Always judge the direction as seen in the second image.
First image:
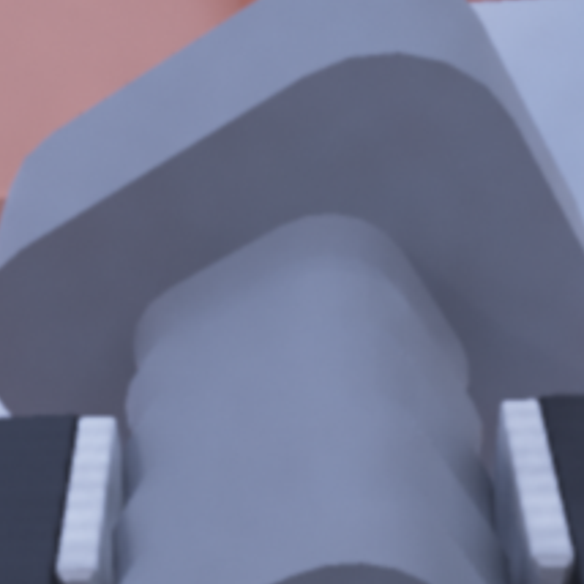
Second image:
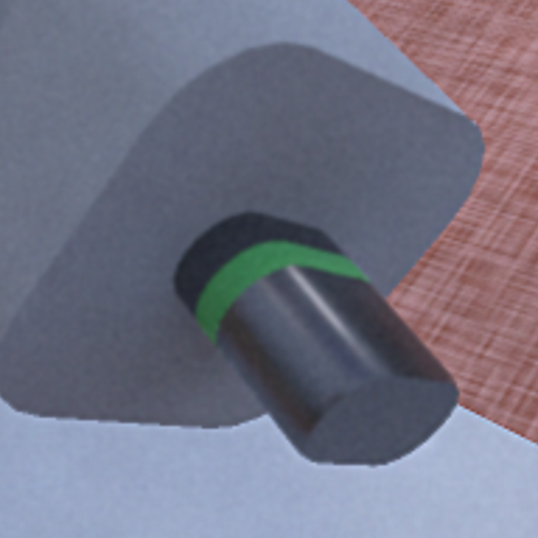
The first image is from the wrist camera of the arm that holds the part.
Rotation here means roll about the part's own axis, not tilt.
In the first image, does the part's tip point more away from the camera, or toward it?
Away
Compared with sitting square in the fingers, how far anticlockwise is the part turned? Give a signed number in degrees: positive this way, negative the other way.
-29.2
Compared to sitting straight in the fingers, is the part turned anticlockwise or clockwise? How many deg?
29.2° clockwise
